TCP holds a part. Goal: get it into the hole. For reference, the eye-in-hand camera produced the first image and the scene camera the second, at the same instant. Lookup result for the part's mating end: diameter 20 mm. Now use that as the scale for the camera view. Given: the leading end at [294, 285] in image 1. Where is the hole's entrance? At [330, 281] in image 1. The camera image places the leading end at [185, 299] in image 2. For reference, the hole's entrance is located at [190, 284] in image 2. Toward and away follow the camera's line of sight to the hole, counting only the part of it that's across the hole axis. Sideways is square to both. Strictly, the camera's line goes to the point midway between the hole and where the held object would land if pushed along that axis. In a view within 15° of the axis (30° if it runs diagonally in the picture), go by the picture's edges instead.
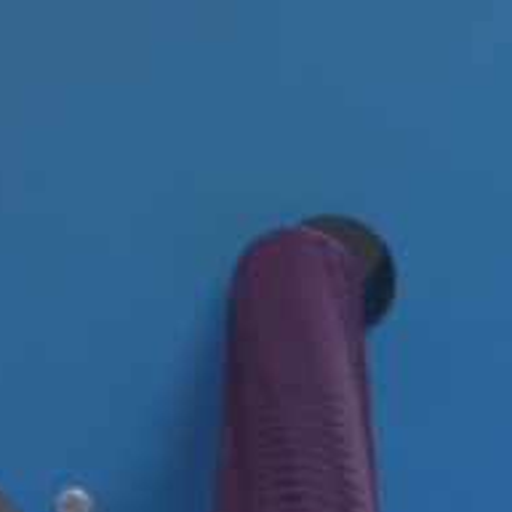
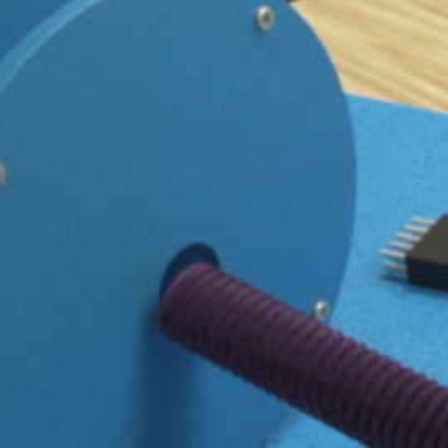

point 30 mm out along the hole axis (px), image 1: [334, 324]
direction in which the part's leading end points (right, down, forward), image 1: [0.00, -0.58, 0.81]
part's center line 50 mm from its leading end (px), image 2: [357, 390]
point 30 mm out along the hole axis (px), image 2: [286, 314]
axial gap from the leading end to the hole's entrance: 4 mm
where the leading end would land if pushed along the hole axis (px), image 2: [174, 296]
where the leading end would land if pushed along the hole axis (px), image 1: [294, 280]
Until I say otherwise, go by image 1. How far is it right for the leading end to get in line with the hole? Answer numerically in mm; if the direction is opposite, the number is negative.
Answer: 5
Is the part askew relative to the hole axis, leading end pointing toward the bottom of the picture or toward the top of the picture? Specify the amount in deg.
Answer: up, 12 degrees
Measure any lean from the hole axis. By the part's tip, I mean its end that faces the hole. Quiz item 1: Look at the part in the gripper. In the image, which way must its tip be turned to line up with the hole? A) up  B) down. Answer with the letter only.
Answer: B
